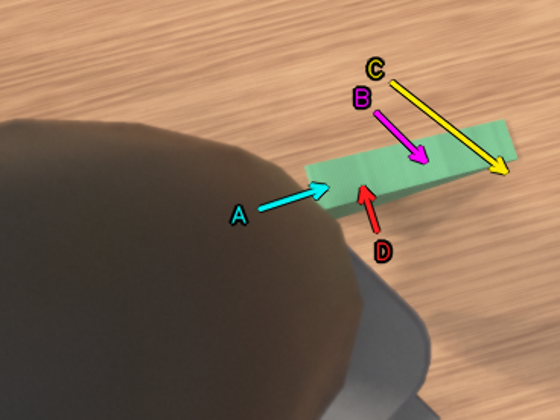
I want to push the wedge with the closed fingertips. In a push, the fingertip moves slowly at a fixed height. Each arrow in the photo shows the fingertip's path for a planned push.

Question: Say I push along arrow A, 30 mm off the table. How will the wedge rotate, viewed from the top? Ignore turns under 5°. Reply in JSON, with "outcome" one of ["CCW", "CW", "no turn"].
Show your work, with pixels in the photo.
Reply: The push goes from [260, 208] to [325, 187].
In the photo, it goes mostly right.
The center of mass is at [389, 174]. Projected to the push's height, it's at [387, 168].
The push's line passes through the center of mass.
Pushing right, through the center of mass, slides it with almost no turn.
Answer: {"outcome": "no turn"}
